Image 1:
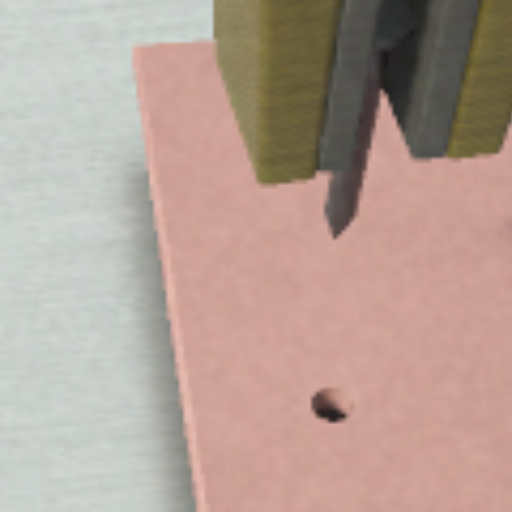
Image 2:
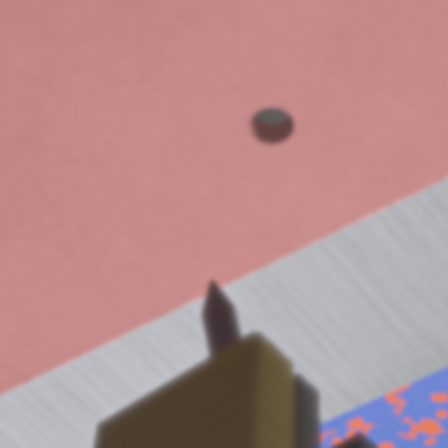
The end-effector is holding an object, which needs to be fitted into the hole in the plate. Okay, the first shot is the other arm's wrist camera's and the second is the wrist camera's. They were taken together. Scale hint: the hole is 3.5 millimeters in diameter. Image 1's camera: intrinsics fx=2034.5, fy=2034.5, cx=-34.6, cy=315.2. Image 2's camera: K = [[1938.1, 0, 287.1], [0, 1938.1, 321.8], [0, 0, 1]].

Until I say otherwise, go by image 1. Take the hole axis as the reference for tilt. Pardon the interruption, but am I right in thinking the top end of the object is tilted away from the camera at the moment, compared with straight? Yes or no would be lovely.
No
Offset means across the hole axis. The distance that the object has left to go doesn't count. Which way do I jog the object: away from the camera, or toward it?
toward
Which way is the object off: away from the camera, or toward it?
away
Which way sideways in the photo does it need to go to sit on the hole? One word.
right
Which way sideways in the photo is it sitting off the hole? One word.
left
